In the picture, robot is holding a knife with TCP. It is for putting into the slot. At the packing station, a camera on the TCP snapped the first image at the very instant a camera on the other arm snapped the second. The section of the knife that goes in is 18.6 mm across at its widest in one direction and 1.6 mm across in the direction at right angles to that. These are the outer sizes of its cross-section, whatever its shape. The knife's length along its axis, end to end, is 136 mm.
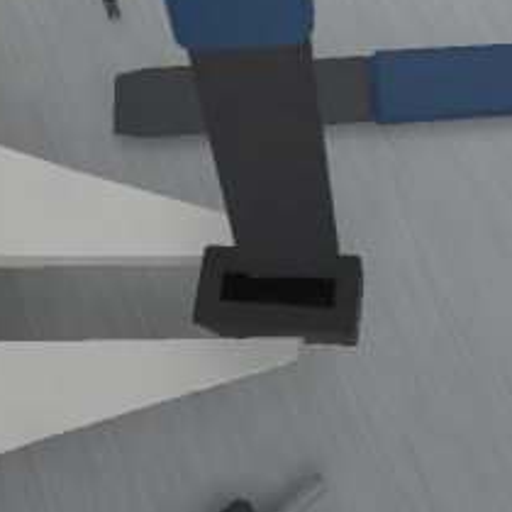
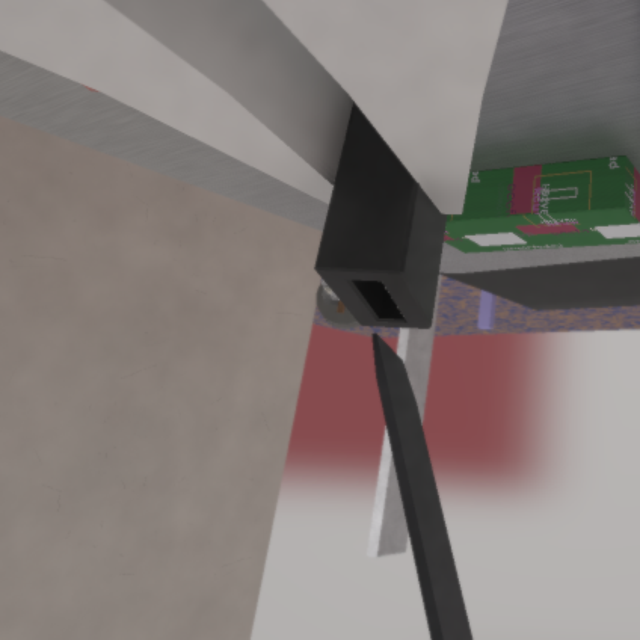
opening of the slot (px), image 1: [278, 289]
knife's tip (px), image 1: [292, 273]
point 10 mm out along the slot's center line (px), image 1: [273, 283]
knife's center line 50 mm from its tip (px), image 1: [262, 115]
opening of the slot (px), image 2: [379, 303]
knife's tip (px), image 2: [388, 348]
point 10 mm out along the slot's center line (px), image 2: [368, 359]
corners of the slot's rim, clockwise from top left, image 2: [349, 280], [379, 282], [404, 321], [378, 320]
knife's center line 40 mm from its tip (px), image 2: [444, 596]
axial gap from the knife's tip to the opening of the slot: 7.2 mm
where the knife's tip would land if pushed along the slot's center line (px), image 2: [394, 308]
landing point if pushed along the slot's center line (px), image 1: [295, 277]
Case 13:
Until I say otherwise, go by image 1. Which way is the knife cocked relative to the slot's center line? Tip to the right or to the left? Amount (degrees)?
right, 4°
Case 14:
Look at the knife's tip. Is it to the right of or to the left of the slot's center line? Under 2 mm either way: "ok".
right
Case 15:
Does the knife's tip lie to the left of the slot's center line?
no
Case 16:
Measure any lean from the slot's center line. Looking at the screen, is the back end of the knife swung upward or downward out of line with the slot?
upward
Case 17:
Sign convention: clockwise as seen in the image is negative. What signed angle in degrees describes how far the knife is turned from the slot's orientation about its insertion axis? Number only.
6
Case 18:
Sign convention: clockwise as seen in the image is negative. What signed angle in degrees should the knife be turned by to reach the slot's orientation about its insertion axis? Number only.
-6
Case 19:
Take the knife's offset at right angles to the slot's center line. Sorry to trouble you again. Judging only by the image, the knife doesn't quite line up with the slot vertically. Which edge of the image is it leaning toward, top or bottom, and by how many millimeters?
Top, 2.0 mm
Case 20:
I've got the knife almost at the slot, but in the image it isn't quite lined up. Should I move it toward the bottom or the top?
bottom
